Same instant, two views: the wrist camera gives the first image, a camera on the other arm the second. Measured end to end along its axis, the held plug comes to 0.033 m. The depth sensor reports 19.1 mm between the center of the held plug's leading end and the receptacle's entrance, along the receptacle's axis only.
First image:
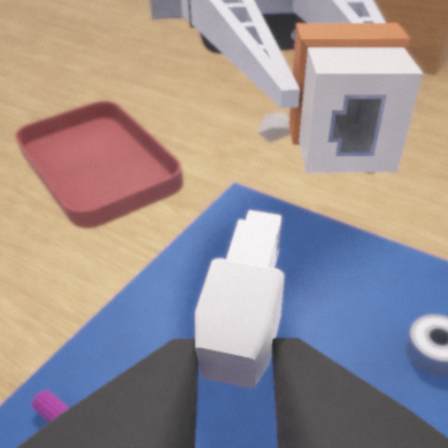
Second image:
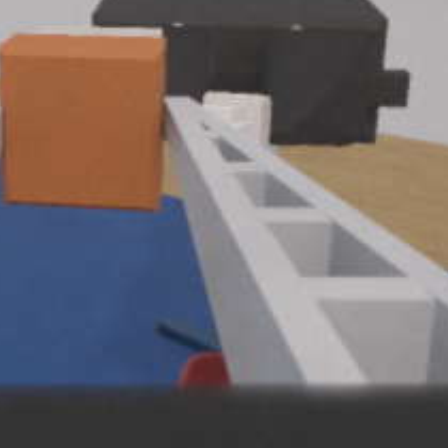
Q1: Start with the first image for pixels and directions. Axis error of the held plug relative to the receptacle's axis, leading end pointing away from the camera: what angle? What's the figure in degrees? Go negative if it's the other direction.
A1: -9
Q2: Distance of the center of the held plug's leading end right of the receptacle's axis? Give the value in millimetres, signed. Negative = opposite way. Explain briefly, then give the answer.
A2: Leading end at (264, 230), receptacle at (360, 126)
Gap along the axis ≈ 19.1 mm
Pushed straight in, it lands at (260, 183)
Its miss has a component of 109.4 px left
Scale that way ≈ 4.42 px/mm
Offset = 109.4 / 4.42 = 24.8 mm
So: -24.8
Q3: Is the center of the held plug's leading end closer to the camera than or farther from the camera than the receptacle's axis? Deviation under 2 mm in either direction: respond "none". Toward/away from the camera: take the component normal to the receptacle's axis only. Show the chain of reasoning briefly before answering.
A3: The first image: leading end at (264, 230), receptacle at (360, 126)
The second image: leading end at (214, 134), receptacle at (102, 86)
Let g be the gap along the axis, d the offset away from the first image's camera, and s the offset to the right in the first image
s ≈ -24.7 mm
In the first image it looks 10.1 mm out along the axis: 0.47 g + 0.86 d + 0.2 s = 10.1
In the second image it looks 2.2 mm out along the axis: 0.26 g - 0.95 d - 0.16 s = 2.2
Solving: g = 19.1 mm, d = 7.1 mm
So: farther
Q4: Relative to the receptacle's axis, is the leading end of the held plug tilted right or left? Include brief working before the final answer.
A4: Leading end at (264, 230)
30 mm back along its center line: (230, 355)
If it were straight, that would be at (273, 336)
The difference has a component of 51.2 px left
At about 5.55 px/mm, that's 51.2 / 5.55 = 9.2 mm
Its rear end leans asin(9.2 / 30) = 18° that way, so its leading end points right
So: right
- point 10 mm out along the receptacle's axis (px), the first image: (369, 148)
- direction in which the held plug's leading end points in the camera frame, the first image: [0.23, -0.84, 0.49]
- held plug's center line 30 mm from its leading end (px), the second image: (243, 130)
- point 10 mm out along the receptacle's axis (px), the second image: (108, 75)
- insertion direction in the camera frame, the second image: [-0.14, 0.25, -0.96]
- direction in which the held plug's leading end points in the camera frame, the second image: [-0.38, 0.00, -0.93]
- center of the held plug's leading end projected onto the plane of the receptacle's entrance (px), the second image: (215, 163)
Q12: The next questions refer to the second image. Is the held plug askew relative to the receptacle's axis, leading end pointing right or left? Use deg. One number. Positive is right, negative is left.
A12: -17
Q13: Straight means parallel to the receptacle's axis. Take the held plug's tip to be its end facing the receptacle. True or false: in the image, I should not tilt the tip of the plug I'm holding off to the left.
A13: True
